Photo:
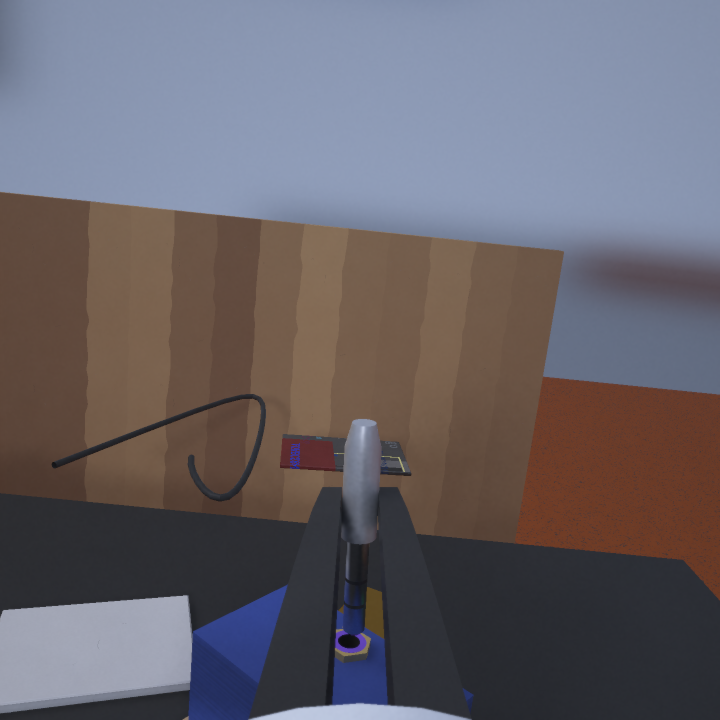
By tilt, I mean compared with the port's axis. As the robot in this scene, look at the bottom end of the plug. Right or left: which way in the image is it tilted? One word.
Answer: right

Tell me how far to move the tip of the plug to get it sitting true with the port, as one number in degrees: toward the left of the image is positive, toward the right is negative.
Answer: 3°

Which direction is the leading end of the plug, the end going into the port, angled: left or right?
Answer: right

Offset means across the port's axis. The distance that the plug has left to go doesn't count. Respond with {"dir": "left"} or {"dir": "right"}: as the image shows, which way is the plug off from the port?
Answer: {"dir": "right"}

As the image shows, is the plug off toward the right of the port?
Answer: Yes

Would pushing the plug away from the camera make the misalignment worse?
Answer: No
